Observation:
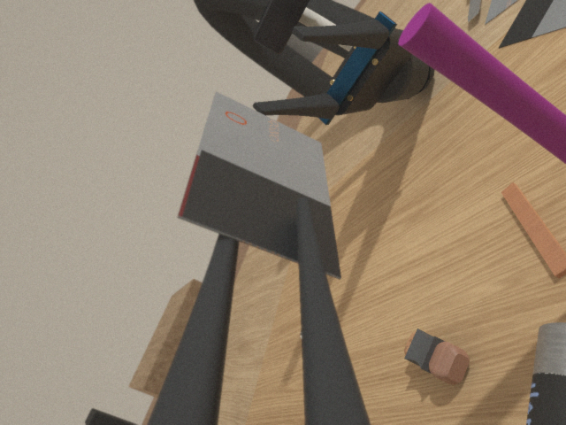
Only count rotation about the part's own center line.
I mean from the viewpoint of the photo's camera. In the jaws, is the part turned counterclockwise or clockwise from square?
clockwise

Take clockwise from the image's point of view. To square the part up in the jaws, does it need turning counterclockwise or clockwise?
counterclockwise

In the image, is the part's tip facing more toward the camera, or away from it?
away

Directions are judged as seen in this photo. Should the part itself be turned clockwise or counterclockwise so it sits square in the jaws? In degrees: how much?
28.3° counterclockwise
